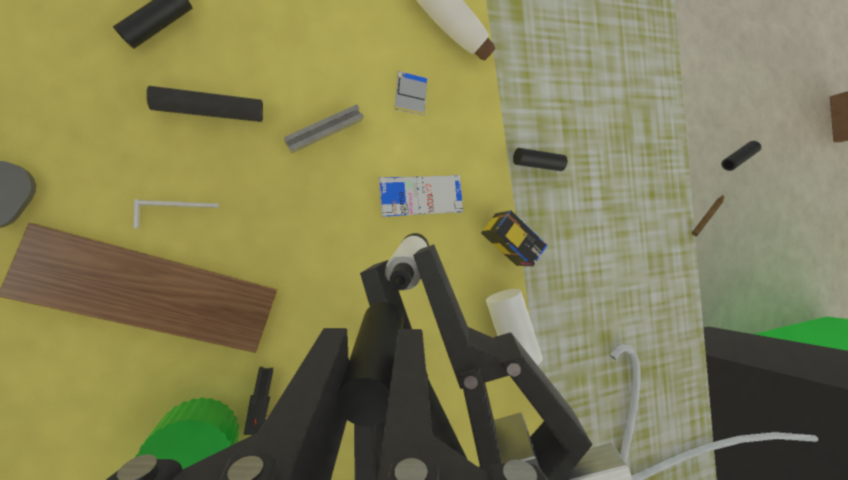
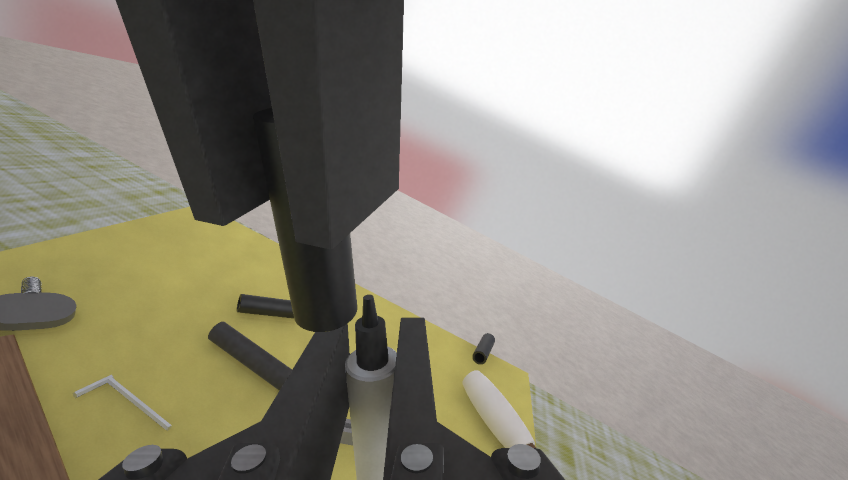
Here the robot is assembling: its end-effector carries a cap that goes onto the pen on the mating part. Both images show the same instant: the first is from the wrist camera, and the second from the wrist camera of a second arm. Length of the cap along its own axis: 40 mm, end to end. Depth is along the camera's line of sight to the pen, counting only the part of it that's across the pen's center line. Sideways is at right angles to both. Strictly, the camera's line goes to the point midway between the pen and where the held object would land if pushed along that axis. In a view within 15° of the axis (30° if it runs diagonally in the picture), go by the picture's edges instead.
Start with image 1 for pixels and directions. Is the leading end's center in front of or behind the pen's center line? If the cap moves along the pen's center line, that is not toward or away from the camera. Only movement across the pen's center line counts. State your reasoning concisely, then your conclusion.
Image 1: leading end at [383, 319], pen at [396, 286]
Image 2: leading end at [326, 311], pen at [368, 297]
Let g be the gap along the axis, d the offset away from image 1's camera, and s the offset to the right in image 1
s ≈ 0.6 mm
In image 1 it looks 11.6 mm out along the axis: 0.3 g + 0.95 d - 0.01 s = 11.6
In image 2 it looks -2.2 mm out along the axis: 0.86 g - 0.31 d - 0.41 s = -2.2
Solving: g = 1.9 mm, d = 11.6 mm
=> Behind
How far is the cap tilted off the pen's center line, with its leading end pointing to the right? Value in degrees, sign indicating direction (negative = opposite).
-6
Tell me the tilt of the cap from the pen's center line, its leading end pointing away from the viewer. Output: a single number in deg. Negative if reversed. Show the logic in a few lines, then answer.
Leading end at [383, 319]
30 mm back along its center line: [371, 375]
If it were straight, that would be at [364, 362]
The difference has a component of 9.2 px away from the viewer
At about 3.7 px/mm, that's 9.2 / 3.7 = 2.5 mm
Its tail end leans asin(2.5 / 30) = 5° that way, so its leading end points toward the viewer
=> -5
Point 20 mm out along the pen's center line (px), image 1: [387, 306]
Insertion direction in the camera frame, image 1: [0.06, -0.16, 0.98]
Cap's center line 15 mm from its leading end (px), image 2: [317, 250]
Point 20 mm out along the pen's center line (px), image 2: [362, 215]
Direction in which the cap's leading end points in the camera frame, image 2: [-0.01, 0.86, 0.51]
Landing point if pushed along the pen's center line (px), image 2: [327, 318]
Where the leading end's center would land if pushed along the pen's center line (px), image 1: [384, 317]
